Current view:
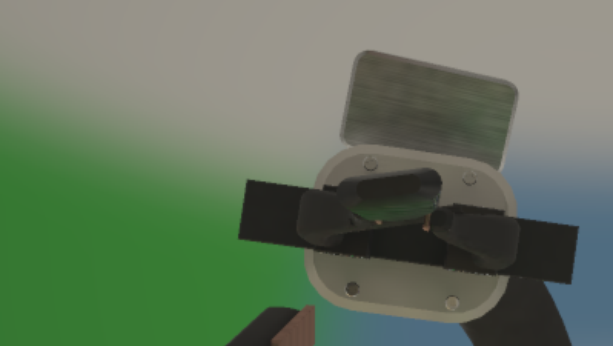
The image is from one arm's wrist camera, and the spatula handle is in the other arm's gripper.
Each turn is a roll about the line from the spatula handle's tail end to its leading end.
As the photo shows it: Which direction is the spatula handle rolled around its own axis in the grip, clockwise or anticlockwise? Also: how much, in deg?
anticlockwise, 16 deg
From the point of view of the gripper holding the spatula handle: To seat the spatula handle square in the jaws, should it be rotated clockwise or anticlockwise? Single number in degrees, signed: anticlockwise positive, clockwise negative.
16
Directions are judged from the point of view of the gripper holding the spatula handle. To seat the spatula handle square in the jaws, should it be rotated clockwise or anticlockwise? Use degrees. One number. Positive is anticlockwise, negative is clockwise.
16
